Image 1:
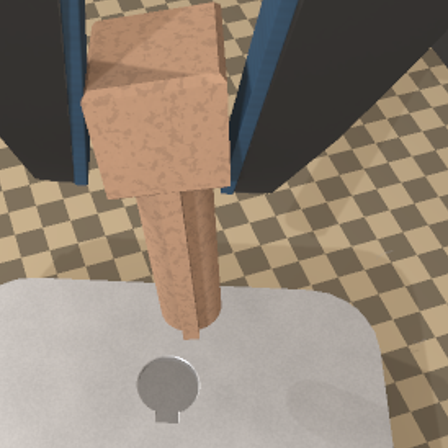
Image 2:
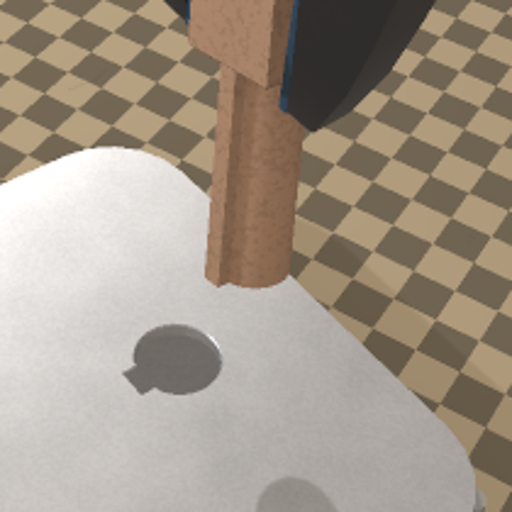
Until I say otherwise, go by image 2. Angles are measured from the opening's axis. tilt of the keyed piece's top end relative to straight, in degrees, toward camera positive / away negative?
-12.8°

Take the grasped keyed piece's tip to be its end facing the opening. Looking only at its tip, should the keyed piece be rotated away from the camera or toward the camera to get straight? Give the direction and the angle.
Away from the camera, 12.8°

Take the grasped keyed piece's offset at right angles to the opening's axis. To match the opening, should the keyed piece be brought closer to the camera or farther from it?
Closer

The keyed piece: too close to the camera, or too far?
Too far

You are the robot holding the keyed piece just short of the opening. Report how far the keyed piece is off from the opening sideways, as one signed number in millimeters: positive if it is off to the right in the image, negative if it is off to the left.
+11.3 mm
